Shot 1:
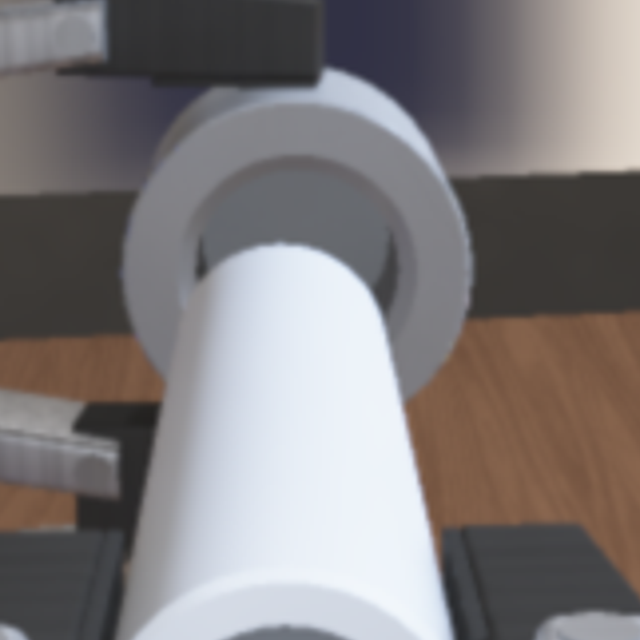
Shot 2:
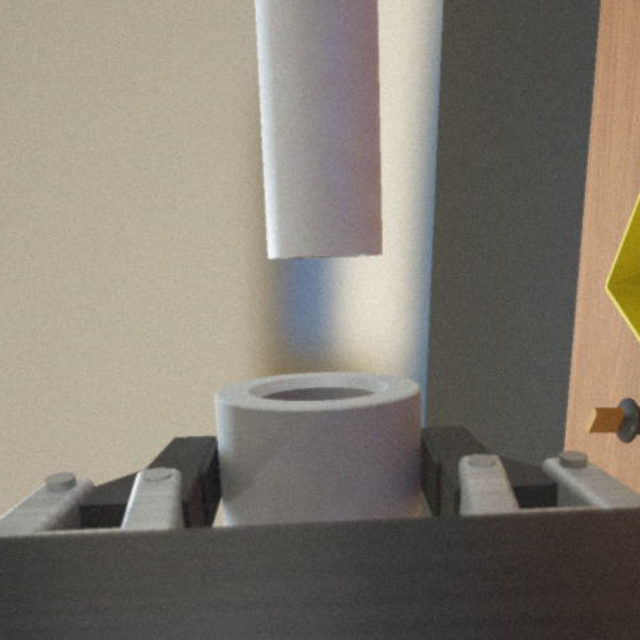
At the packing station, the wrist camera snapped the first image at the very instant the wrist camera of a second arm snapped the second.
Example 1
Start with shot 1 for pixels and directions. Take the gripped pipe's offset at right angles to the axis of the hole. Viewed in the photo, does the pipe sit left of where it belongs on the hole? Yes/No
Yes
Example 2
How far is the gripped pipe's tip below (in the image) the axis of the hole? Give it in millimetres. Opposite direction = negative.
+2.3
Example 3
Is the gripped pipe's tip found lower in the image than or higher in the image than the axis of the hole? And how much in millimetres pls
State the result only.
2.3 mm lower
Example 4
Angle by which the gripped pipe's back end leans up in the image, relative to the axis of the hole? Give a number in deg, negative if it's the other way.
0.0
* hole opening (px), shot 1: (297, 274)
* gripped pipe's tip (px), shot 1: (280, 347)
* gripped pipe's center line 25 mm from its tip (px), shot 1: (281, 415)
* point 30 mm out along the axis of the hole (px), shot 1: (301, 337)
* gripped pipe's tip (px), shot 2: (325, 256)
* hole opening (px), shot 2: (318, 387)
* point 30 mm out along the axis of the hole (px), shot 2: (312, 228)
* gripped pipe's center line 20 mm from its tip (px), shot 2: (321, 142)
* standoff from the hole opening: 24.7 mm
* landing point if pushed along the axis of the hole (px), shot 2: (330, 388)
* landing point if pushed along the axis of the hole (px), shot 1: (280, 294)
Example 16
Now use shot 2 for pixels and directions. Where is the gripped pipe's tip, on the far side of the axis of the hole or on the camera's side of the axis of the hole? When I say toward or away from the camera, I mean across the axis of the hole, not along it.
camera's side
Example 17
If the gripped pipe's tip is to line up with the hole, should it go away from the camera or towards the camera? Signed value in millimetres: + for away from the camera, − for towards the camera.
+2.0
